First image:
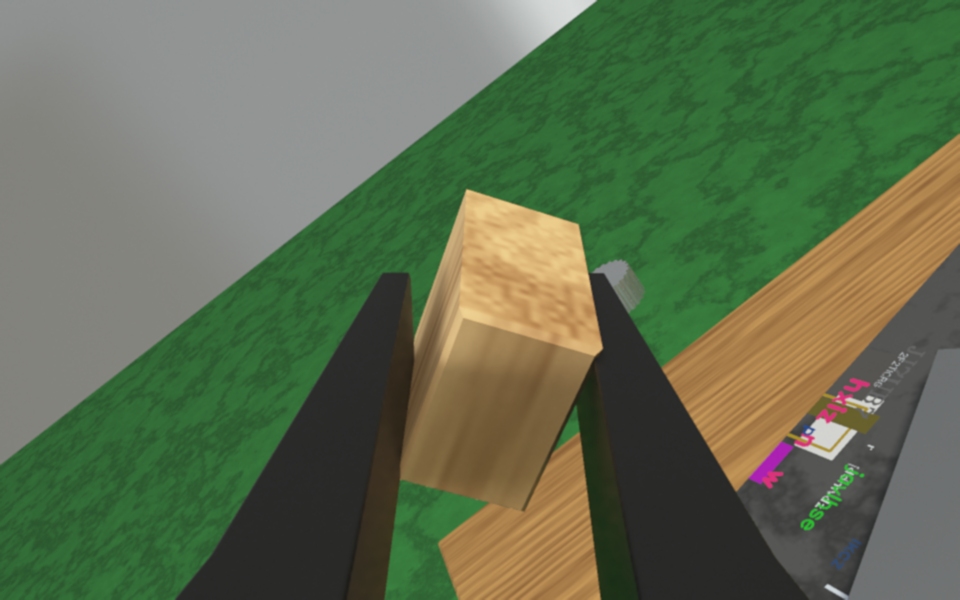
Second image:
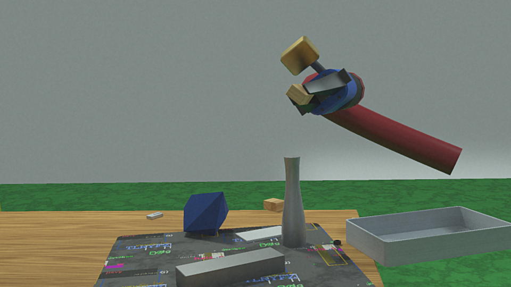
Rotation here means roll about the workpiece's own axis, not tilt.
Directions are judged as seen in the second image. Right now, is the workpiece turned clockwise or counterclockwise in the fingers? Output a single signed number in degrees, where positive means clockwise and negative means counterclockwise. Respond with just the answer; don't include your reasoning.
-19
